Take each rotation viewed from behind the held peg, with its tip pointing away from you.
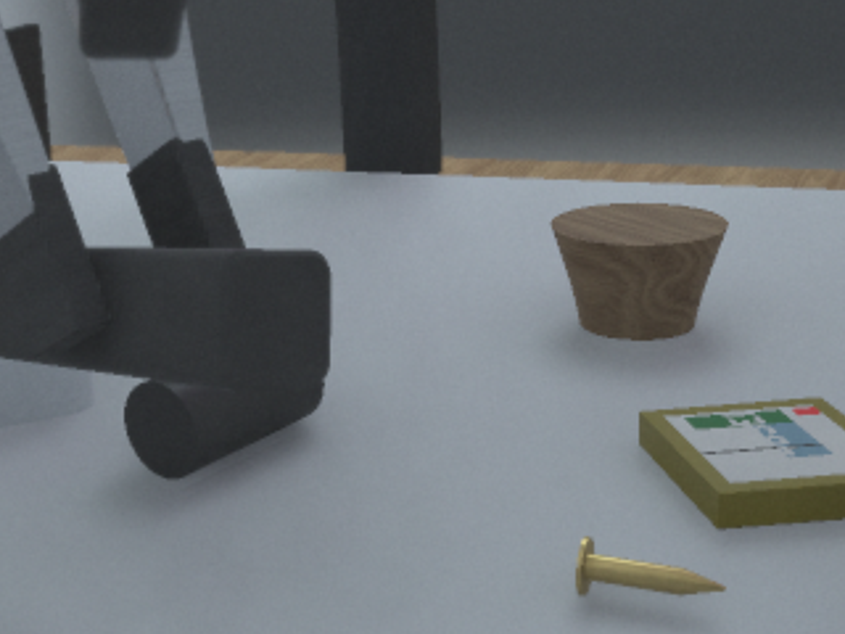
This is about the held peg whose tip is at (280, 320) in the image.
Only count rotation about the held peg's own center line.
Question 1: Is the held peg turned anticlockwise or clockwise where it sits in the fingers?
anticlockwise
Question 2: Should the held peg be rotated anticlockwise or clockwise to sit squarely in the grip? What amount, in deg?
12° clockwise
